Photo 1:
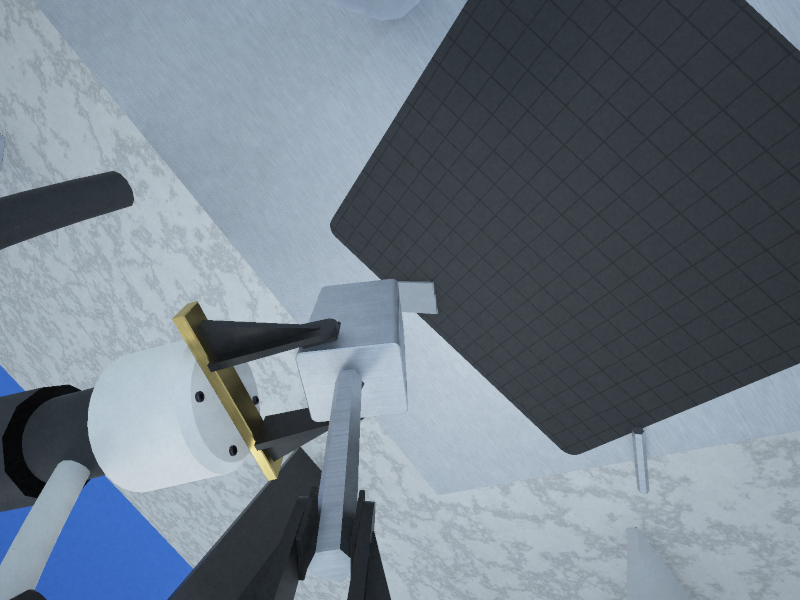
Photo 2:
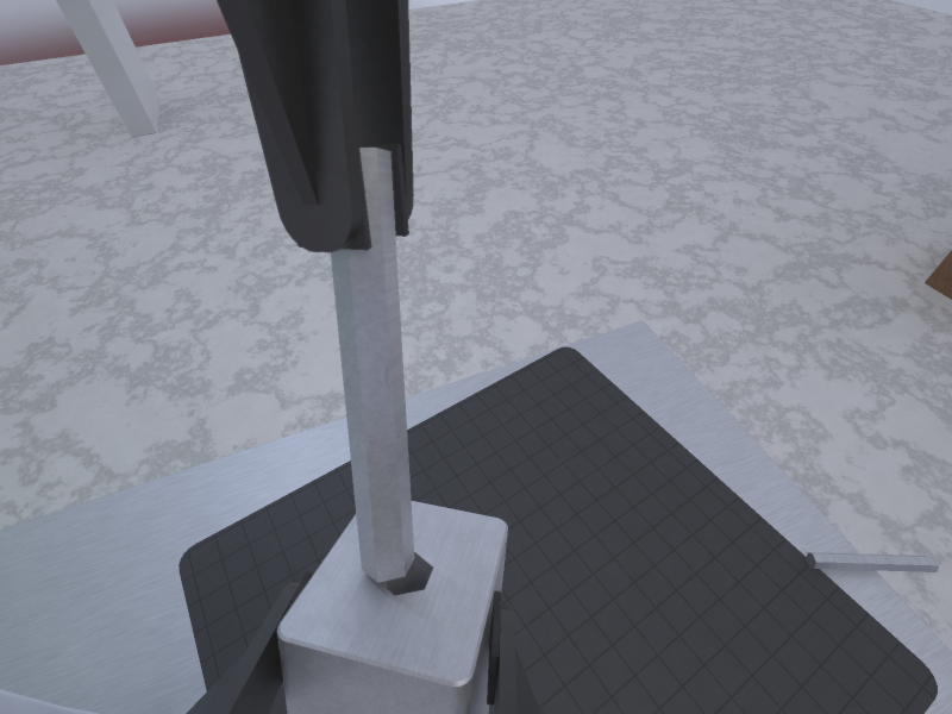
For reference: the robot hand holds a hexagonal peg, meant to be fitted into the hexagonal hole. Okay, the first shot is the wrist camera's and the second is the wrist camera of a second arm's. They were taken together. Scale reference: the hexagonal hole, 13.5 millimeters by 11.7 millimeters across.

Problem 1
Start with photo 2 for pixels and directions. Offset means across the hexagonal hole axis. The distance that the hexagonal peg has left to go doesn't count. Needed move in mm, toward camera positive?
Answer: 2 mm
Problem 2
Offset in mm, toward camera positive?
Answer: -2 mm
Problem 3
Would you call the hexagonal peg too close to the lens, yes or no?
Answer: No
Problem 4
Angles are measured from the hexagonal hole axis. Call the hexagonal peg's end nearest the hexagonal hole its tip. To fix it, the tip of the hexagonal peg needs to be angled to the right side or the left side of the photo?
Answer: It needs to be angled to the left side.
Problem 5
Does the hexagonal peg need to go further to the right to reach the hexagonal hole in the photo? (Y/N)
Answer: Y
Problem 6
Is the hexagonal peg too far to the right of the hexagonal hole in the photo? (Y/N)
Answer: N
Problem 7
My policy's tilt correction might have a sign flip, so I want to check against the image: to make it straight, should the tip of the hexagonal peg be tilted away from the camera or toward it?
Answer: The tip should be tilted away from the camera.
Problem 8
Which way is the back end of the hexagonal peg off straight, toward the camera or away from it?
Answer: Away from the camera, by 5°.
